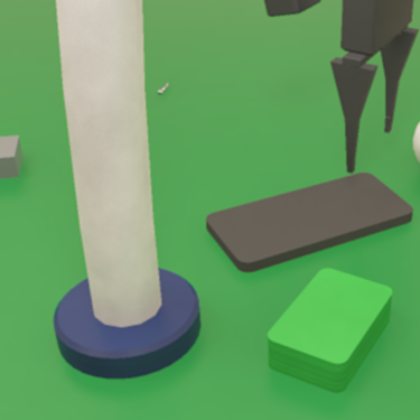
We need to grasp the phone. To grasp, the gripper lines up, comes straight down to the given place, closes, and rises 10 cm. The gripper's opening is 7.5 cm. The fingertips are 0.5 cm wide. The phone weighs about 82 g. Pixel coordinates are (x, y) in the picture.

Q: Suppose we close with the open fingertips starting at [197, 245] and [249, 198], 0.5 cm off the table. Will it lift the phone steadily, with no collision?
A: No.
